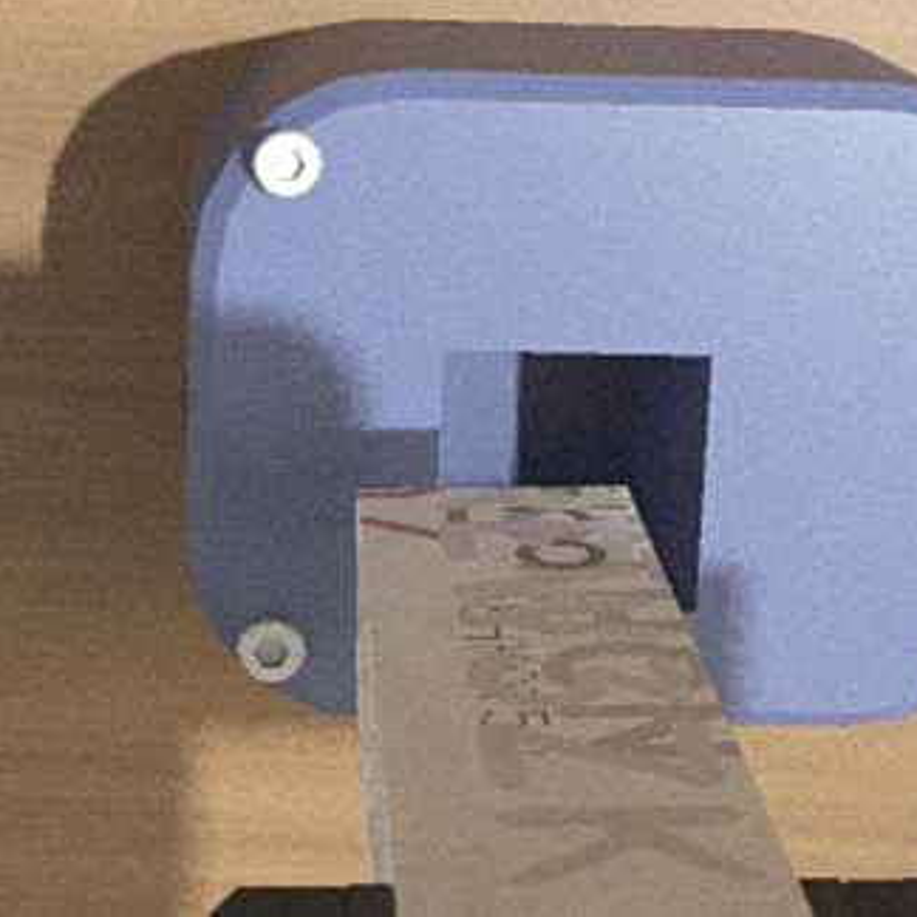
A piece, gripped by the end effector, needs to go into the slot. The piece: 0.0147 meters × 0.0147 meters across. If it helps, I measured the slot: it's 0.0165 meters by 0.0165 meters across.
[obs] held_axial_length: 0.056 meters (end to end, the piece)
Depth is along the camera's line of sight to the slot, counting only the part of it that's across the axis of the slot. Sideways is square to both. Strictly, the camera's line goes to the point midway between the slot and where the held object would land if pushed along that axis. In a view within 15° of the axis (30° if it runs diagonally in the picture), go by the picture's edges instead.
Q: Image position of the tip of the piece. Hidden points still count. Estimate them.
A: (489, 612)

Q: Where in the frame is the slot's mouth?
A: (571, 483)

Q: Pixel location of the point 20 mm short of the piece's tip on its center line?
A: (524, 764)

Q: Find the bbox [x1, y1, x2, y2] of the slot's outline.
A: [432, 349, 712, 613]

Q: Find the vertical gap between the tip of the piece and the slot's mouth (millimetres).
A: 16

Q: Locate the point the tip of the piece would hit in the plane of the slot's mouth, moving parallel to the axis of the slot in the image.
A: (457, 519)

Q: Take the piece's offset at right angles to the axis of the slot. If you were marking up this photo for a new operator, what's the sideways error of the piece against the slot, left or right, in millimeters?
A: Left, 7 mm

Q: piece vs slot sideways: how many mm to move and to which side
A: 7 mm, right

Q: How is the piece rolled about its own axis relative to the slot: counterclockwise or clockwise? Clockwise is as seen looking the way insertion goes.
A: Counterclockwise

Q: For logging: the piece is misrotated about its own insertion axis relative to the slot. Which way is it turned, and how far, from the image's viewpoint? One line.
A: counterclockwise 2 degrees

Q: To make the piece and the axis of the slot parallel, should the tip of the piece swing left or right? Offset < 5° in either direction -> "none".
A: none

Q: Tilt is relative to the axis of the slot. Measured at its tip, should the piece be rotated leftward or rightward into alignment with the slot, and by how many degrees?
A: Leftward, 2°
